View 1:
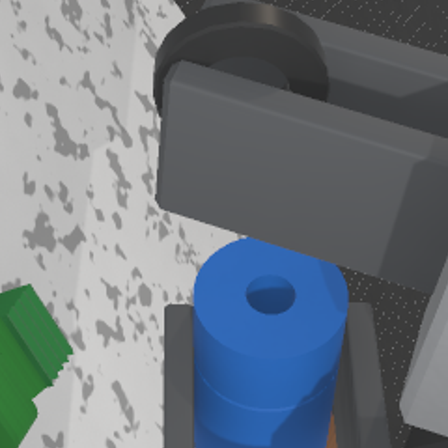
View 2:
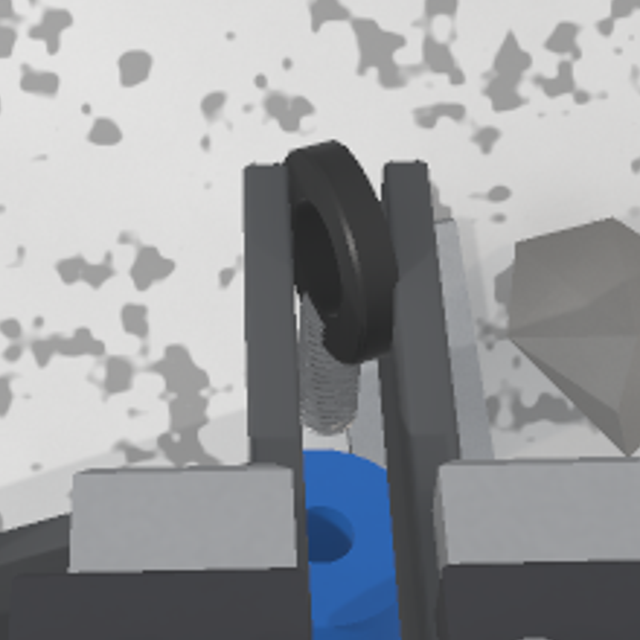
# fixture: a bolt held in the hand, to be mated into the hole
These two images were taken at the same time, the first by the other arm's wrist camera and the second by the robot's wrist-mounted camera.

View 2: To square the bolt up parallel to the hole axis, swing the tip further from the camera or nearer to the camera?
further
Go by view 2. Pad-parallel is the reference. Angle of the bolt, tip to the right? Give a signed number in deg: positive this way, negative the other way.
-1.2
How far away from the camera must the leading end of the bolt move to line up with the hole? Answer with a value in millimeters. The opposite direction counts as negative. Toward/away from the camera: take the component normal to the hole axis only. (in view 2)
-3.7
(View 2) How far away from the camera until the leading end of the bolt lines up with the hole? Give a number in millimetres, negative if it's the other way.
-3.7
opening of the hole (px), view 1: (270, 294)
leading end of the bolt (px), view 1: (242, 216)
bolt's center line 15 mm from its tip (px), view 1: (241, 107)
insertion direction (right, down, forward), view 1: [0.00, 0.62, 0.78]
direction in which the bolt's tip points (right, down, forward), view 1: [0.03, 0.65, 0.76]
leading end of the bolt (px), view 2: (325, 413)
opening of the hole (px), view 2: (320, 534)
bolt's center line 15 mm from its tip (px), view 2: (334, 280)
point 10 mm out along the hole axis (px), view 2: (323, 461)
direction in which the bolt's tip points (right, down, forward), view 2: [-0.01, 0.75, 0.66]
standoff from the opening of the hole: 11.2 mm
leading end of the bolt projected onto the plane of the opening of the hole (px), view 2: (322, 496)
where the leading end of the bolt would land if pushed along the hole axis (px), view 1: (239, 283)
